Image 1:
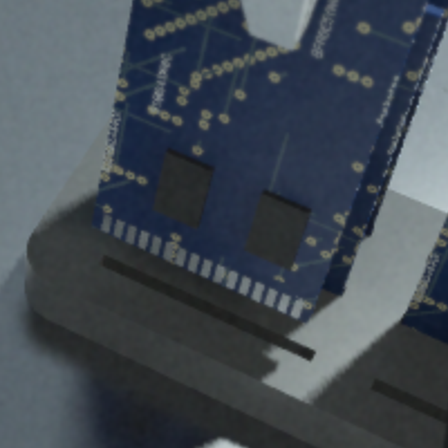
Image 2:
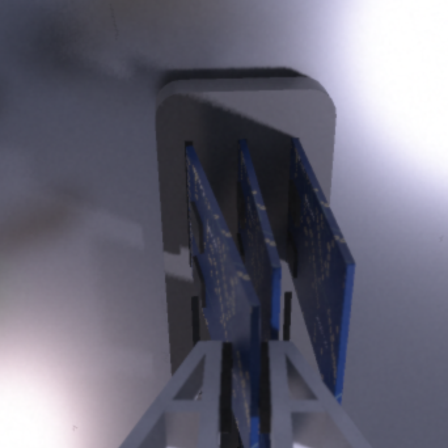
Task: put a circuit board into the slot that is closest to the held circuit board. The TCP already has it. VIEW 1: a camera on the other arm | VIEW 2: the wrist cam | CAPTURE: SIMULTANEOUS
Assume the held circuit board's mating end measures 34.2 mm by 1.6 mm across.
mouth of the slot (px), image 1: (205, 306)
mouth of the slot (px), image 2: (191, 207)
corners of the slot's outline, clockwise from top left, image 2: (184, 141), (193, 140), (197, 266), (189, 267)
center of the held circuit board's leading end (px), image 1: (198, 271)
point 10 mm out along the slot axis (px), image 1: (213, 268)
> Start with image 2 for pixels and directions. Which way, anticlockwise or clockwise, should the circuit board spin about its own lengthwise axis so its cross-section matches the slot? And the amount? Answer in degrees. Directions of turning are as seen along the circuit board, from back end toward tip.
0°
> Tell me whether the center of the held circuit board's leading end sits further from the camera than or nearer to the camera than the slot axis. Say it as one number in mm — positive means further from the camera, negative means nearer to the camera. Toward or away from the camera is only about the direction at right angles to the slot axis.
-2
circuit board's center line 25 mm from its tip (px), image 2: (211, 267)
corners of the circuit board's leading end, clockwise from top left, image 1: (95, 220), (310, 317), (306, 324), (91, 227)
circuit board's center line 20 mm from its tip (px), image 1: (224, 176)
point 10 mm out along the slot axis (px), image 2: (192, 225)
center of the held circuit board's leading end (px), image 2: (192, 213)
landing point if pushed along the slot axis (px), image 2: (191, 199)
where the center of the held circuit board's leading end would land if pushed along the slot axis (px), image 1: (192, 301)
